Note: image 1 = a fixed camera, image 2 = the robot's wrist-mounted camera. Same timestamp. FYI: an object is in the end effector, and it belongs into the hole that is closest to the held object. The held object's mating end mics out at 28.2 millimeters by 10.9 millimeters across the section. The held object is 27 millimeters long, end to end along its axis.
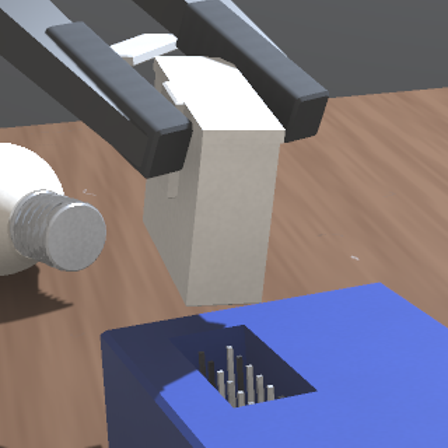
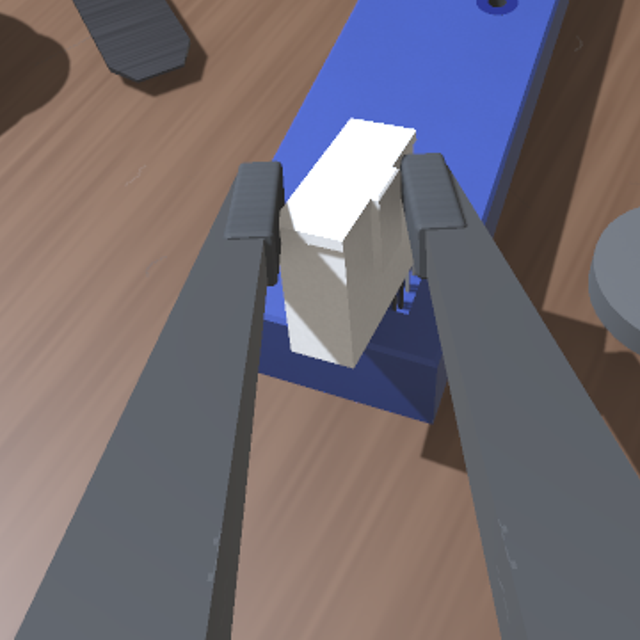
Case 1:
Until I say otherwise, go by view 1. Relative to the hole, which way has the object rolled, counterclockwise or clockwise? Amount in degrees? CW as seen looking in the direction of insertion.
4° clockwise
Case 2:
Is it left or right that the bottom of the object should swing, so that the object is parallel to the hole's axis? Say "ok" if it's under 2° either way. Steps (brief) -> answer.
Bottom at (199, 261)
20 mm back along its center line: (212, 135)
If it were straight, that would be at (190, 129)
The difference has a component of 20.8 px right
At about 6.99 px/mm, that's 20.8 / 6.99 = 3.0 mm
Its tail end leans asin(3.0 / 20) = 9° that way, so its bottom points left
=> right
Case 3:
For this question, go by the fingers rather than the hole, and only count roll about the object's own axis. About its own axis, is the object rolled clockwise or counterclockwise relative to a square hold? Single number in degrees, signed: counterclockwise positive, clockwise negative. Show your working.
Across its bottom, its midline runs from (162, 263) to (234, 260)
Square in the fingers, that would run from (170, 270) to (227, 253)
So it's rolled about 25° clockwise
=> -25
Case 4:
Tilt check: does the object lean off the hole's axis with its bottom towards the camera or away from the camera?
away
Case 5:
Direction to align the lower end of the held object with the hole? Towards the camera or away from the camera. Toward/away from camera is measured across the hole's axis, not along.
towards
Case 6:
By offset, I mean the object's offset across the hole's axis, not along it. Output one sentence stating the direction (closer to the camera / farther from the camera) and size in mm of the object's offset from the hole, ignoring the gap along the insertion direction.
The object is 20.2 mm farther from the camera.
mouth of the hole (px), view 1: (239, 363)
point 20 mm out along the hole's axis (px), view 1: (231, 222)
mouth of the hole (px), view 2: (400, 245)
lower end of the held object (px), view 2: (356, 303)
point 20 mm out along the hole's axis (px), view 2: (402, 173)
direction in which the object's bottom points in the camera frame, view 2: [0.08, 0.79, 0.61]
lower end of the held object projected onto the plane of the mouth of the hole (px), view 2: (357, 331)
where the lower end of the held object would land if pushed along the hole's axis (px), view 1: (202, 316)
